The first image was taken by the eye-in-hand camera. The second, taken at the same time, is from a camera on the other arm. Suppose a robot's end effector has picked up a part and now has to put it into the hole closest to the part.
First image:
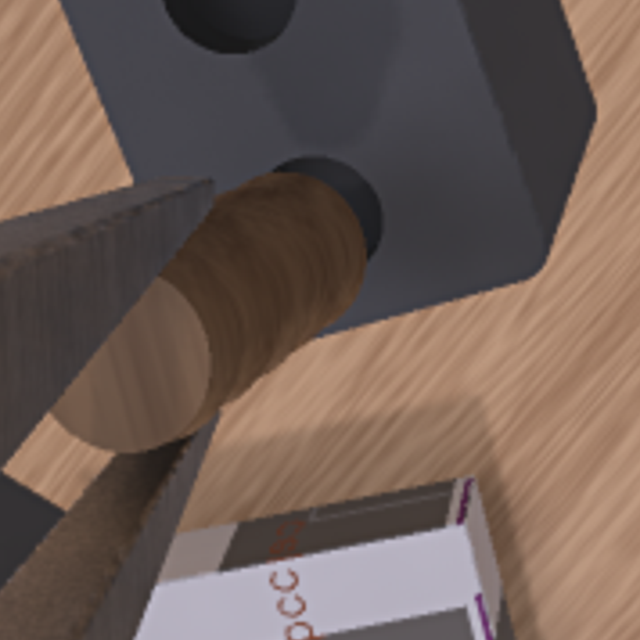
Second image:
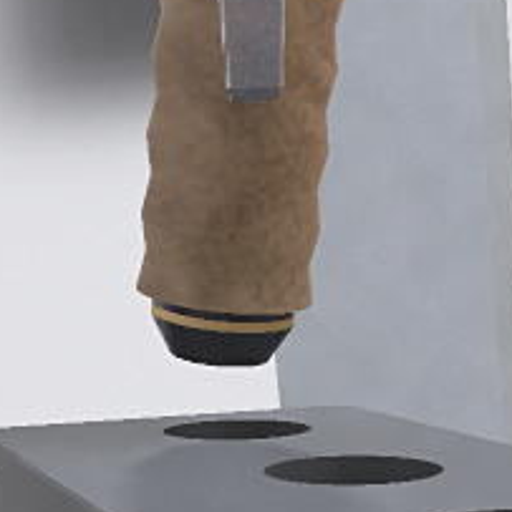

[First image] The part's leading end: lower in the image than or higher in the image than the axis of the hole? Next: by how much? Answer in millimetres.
1.0 mm higher
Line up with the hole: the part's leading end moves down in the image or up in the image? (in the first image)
Down
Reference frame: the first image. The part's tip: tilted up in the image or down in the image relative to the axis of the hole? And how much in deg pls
9° down
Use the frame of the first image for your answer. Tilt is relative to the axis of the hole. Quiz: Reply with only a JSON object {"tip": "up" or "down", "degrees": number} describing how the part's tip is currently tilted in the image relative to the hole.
{"tip": "down", "degrees": 9}
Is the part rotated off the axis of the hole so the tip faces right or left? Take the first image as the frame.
Right
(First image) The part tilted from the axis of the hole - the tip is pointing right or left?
Right
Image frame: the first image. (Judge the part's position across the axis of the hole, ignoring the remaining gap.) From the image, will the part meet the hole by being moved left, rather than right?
Yes
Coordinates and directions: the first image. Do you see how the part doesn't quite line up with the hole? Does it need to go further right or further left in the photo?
It needs to go further left.
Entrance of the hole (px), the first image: (317, 218)
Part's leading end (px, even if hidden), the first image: (310, 238)
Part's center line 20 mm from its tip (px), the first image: (232, 287)
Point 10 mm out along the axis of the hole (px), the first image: (292, 252)
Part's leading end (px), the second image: (219, 354)
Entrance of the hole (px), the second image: (236, 429)
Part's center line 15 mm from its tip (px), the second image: (231, 215)
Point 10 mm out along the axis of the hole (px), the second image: (234, 338)
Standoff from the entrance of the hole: 8.4 mm
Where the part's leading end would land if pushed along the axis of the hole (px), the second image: (221, 431)
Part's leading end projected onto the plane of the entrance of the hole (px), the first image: (331, 210)
